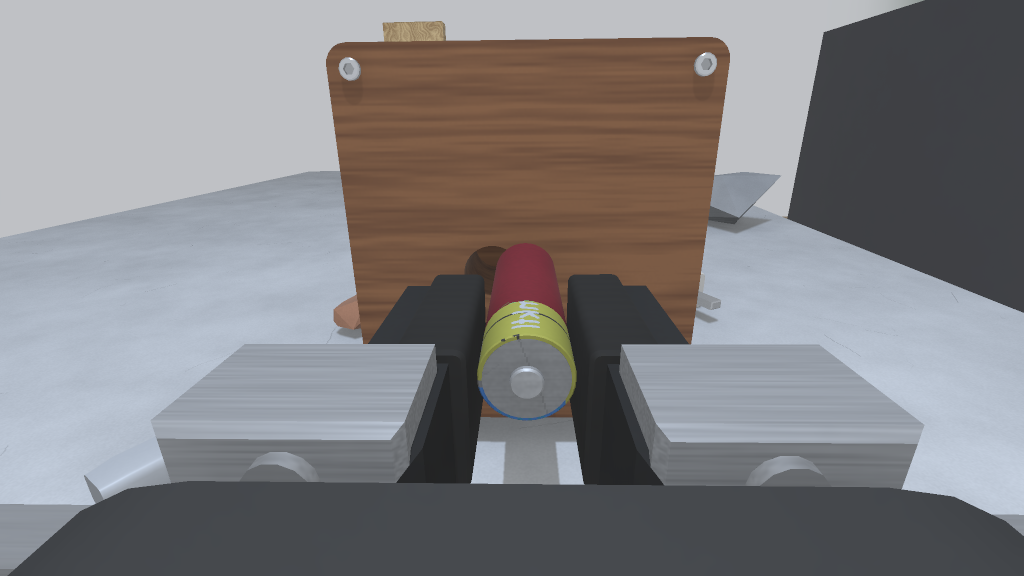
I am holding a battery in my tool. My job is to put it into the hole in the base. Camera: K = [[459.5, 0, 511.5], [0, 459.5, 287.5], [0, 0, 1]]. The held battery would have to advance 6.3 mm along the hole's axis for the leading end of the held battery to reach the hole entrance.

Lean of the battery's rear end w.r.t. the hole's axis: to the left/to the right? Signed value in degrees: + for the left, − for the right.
0

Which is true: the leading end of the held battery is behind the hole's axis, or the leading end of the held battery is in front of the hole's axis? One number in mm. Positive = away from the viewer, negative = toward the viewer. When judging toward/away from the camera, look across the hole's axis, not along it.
-3.5

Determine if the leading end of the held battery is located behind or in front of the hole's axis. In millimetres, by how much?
3.5 mm in front

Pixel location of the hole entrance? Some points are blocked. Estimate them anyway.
[492, 273]

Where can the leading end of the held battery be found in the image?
[525, 271]

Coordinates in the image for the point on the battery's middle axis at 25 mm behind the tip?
[525, 311]

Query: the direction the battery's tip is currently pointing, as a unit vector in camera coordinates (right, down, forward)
[0.02, -0.34, 0.94]

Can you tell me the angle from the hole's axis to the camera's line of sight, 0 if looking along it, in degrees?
18

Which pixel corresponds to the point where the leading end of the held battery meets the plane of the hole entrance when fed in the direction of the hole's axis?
[525, 263]

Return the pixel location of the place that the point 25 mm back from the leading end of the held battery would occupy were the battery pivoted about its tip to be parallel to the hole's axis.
[526, 310]

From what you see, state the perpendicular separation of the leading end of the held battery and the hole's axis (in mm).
8.8
